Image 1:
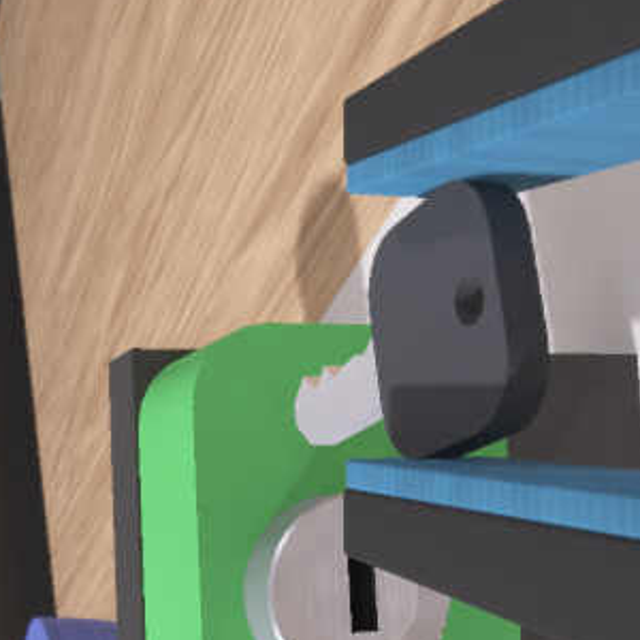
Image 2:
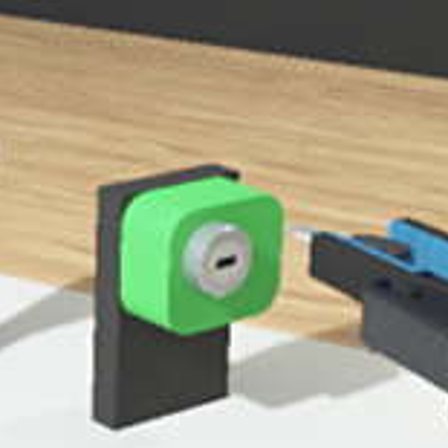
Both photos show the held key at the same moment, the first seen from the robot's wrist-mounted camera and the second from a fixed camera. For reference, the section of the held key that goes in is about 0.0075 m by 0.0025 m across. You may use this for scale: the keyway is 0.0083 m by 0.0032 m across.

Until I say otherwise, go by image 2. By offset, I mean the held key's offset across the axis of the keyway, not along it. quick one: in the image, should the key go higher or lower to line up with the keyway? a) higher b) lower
b

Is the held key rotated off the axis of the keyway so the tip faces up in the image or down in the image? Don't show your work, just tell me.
Down

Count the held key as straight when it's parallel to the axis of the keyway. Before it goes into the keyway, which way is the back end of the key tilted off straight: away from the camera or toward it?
The back end is tilted 7° away from the camera.

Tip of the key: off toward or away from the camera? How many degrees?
Toward, 7°

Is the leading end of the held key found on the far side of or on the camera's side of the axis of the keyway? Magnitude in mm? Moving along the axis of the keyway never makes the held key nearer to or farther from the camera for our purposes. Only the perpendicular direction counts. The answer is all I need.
12.5 mm to the far side

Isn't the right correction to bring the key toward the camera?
Yes
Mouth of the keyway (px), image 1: (362, 593)
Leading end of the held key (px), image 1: (306, 414)
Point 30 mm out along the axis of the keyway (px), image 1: (520, 602)
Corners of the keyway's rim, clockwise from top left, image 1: (346, 555), (373, 553), (378, 631), (351, 633)
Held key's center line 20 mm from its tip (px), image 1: (399, 356)
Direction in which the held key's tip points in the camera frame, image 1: [-0.31, 0.26, 0.91]
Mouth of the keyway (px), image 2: (226, 262)
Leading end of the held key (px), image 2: (293, 229)
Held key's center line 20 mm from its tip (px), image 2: (347, 244)
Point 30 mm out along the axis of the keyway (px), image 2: (295, 289)
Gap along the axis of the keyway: 9.7 mm
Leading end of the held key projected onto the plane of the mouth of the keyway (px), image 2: (271, 221)
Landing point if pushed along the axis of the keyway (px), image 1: (270, 424)
